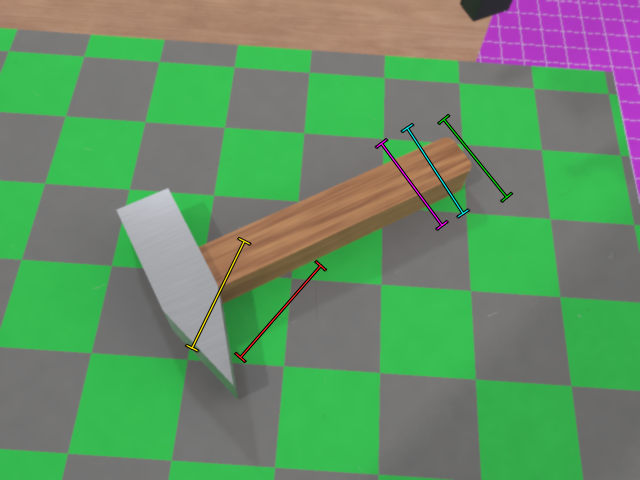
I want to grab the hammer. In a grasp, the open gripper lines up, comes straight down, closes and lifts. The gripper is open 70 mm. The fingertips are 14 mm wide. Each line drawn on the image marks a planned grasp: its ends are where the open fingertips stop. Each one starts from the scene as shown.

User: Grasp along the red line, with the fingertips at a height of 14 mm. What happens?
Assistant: A finger hits the hammer on the way in.

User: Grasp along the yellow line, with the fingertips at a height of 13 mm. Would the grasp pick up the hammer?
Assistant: No

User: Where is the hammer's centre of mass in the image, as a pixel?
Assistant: [195, 273]
